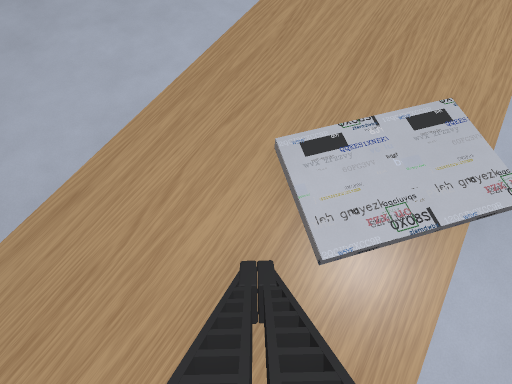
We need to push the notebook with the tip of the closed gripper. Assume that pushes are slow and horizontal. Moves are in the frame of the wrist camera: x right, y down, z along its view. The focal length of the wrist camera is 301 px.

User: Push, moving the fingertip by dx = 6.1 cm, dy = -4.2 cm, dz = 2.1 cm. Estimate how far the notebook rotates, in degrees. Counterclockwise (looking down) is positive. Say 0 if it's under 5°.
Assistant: 0
